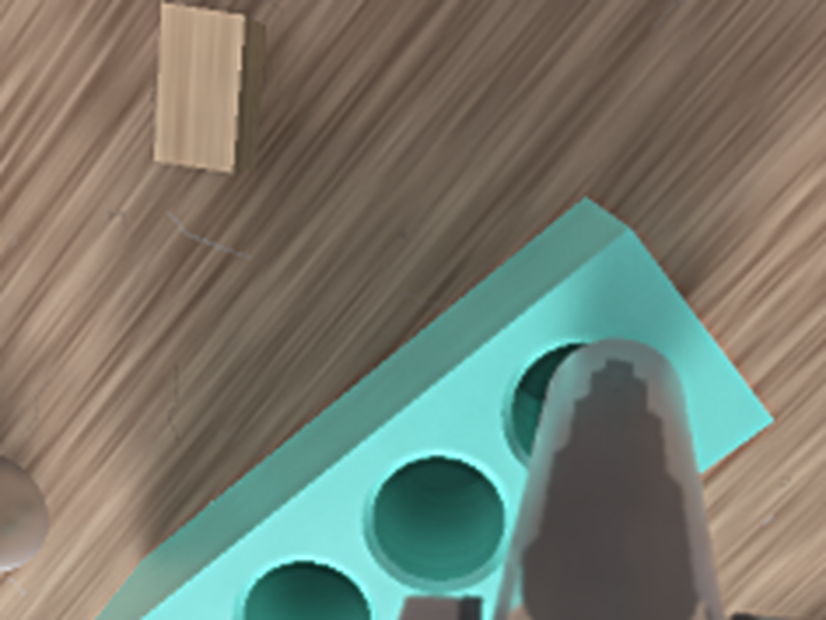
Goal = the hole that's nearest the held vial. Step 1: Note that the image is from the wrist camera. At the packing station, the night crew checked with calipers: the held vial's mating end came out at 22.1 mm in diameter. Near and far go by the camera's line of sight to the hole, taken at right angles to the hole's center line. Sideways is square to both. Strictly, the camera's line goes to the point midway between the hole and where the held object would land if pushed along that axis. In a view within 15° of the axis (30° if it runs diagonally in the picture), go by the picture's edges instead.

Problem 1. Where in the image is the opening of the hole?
[581, 414]
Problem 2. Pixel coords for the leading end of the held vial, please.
[615, 404]
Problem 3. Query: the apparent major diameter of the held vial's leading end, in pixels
125 px
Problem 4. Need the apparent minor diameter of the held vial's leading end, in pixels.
118 px
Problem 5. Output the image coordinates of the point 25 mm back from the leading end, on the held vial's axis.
[613, 457]
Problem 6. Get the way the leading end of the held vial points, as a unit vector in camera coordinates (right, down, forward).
[0.15, -0.37, 0.92]
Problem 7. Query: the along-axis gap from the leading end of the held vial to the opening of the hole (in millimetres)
6.0 mm
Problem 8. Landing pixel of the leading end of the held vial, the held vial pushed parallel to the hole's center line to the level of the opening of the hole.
[610, 395]
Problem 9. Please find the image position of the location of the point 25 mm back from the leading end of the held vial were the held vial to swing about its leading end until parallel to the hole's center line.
[636, 450]
